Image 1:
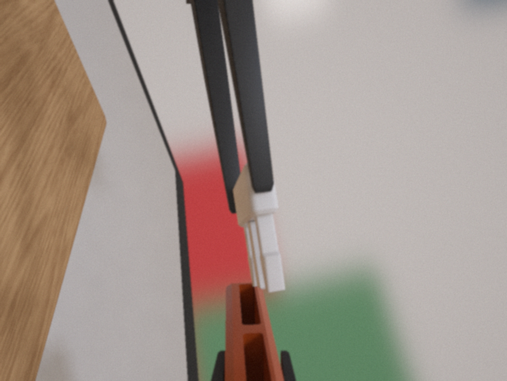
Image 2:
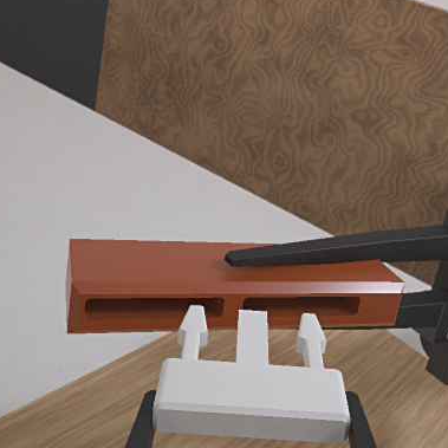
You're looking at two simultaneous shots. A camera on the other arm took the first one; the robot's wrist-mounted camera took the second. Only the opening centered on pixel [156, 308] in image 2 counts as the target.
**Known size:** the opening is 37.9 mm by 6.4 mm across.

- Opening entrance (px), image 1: (248, 301)
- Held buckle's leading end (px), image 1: (266, 287)
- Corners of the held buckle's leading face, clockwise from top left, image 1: (252, 286), (266, 283), (285, 289), (267, 292)
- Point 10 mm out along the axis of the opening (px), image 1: (248, 276)
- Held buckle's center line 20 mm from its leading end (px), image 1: (256, 224)
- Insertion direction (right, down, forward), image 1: [0.02, 0.99, 0.12]
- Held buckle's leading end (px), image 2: (252, 317)
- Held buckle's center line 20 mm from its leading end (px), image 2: (251, 370)
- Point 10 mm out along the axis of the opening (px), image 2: (162, 328)
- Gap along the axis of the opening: 13.8 mm
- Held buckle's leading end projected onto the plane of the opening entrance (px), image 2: (237, 292)
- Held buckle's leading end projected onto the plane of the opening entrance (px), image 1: (267, 329)
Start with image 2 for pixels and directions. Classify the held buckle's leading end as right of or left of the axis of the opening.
Right
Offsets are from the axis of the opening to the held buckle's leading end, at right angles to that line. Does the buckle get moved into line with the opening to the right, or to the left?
left
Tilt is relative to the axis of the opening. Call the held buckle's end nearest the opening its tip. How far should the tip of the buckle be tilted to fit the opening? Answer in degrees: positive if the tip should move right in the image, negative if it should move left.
-18°
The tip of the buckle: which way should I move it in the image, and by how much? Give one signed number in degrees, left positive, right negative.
18°
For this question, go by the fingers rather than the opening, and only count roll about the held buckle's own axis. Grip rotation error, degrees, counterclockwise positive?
-4°
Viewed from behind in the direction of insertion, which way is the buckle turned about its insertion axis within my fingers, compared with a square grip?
Clockwise
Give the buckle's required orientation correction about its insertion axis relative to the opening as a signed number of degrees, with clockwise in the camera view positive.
5°
